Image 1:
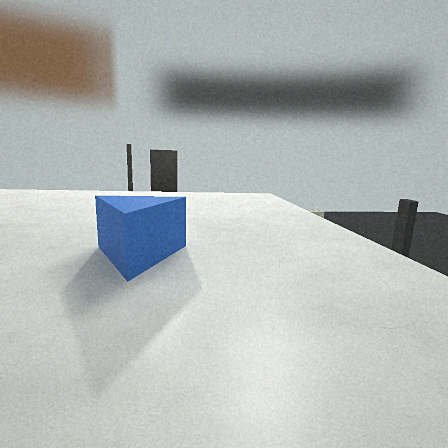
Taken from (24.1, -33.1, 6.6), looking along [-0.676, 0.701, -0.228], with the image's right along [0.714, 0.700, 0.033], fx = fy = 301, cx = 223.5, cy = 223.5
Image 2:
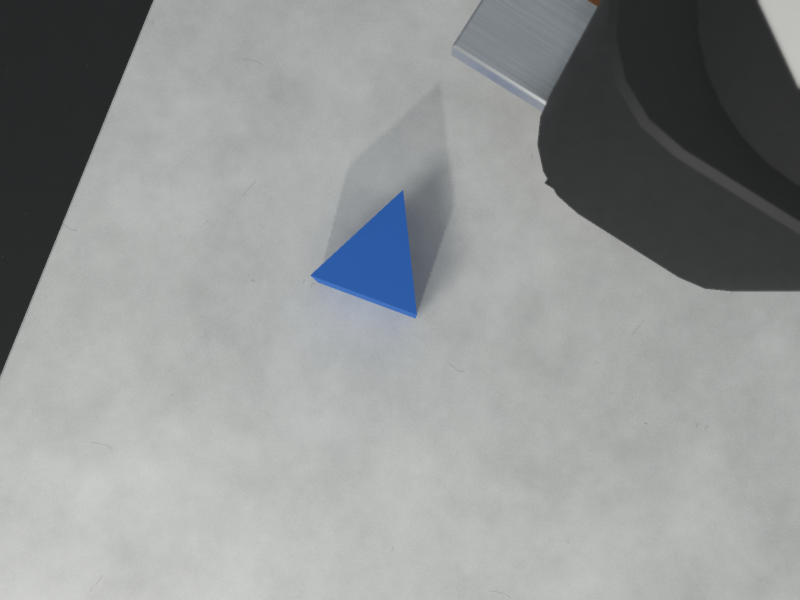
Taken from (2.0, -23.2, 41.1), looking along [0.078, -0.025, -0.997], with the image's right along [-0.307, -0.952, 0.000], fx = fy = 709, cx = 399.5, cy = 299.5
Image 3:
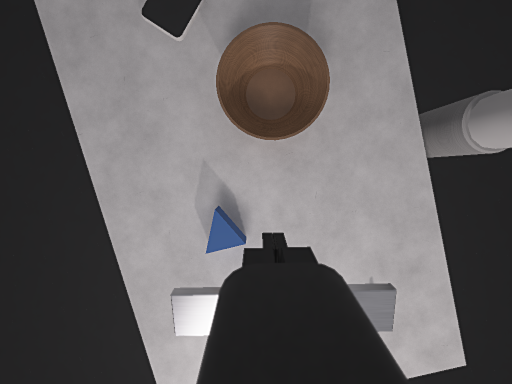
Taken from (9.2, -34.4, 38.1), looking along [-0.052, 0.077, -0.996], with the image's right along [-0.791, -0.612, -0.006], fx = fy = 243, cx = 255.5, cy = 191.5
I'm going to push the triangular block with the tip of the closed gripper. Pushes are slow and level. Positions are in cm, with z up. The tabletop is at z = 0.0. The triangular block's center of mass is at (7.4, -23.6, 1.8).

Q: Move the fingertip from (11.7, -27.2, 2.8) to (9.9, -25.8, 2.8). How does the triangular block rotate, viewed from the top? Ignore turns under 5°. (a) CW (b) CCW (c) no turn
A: c
